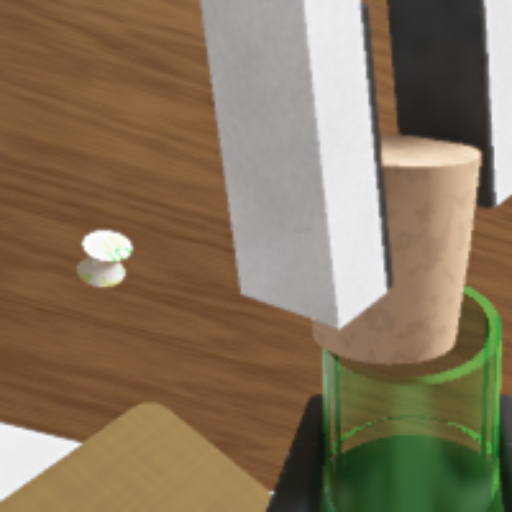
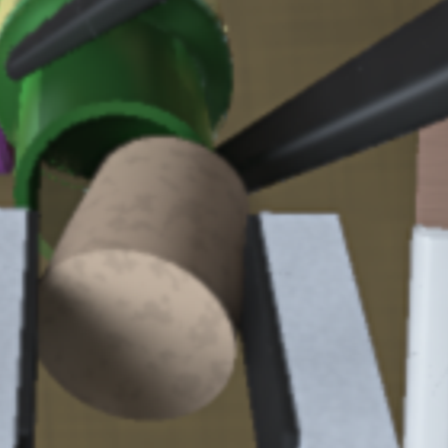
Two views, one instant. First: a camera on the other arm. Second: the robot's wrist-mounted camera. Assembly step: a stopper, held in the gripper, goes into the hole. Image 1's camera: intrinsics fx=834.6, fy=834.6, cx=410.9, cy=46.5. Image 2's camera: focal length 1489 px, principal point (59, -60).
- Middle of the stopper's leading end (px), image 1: (384, 332)

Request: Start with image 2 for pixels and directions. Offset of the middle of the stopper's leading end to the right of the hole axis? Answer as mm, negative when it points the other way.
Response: +6.5

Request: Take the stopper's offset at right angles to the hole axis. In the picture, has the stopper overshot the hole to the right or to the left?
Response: It has overshot to the right.
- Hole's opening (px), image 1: (411, 324)
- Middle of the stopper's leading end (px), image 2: (170, 205)
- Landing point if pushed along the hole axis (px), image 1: (384, 348)
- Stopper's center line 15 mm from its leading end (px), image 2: (147, 280)
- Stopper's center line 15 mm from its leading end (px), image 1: (390, 223)

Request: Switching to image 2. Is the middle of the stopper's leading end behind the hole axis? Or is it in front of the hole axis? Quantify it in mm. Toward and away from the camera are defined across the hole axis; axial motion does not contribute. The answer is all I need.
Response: 0.6 mm behind
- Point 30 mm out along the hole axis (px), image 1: (411, 127)
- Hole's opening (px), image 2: (116, 194)
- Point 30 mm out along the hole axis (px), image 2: (123, 338)

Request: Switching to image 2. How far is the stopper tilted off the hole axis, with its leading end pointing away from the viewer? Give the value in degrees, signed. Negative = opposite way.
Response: -4
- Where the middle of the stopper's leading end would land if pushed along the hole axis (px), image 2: (169, 195)

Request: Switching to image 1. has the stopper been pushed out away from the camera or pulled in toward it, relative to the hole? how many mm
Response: pulled in toward the camera, 5.4 mm
